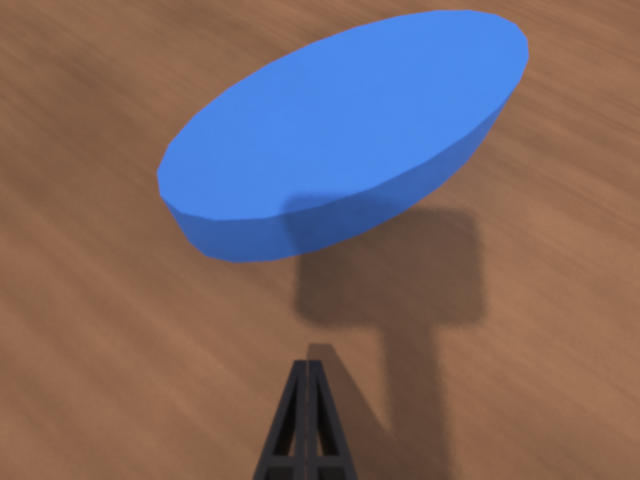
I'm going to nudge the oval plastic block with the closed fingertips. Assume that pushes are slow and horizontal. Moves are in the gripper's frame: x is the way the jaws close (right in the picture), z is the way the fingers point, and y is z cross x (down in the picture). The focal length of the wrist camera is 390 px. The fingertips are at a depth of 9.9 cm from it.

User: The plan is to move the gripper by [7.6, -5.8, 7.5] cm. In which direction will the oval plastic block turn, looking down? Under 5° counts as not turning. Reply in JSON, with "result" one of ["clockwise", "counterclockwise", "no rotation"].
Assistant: {"result": "no rotation"}
